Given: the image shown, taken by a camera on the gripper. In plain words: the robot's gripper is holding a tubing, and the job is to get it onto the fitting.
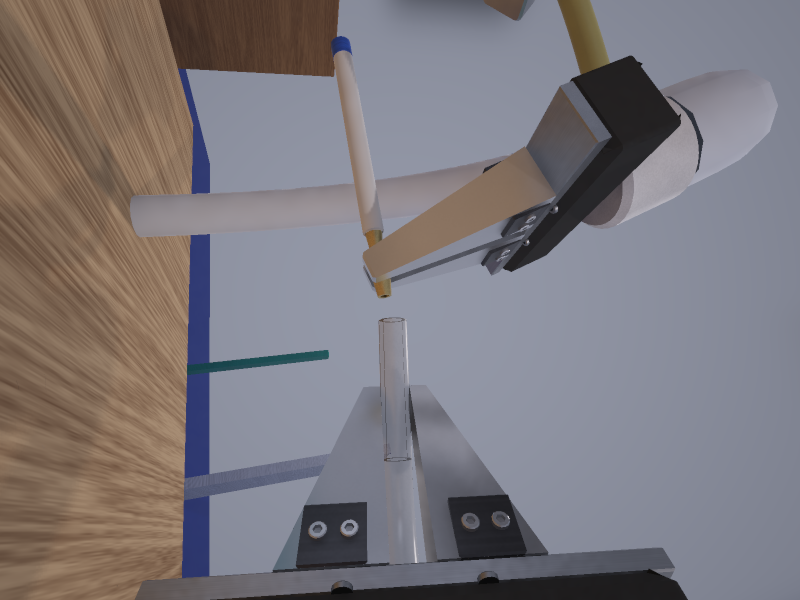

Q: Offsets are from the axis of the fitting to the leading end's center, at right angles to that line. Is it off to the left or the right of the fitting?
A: right

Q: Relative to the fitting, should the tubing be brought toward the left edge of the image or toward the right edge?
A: It should be brought toward the left edge.

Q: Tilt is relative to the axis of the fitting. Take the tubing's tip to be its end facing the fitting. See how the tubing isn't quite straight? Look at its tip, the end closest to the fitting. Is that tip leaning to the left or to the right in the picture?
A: Right

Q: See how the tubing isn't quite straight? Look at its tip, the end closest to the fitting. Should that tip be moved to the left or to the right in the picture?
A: Left

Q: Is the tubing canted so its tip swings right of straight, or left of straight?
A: Right
